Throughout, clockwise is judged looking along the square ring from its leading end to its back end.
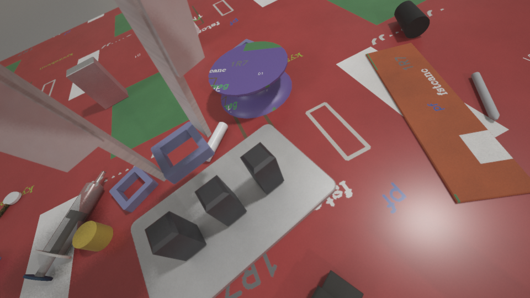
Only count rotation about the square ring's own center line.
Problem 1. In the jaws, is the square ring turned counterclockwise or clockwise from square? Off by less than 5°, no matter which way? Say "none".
counterclockwise

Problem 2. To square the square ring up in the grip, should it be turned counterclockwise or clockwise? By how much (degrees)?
clockwise, 13°

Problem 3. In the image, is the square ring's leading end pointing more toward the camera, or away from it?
away
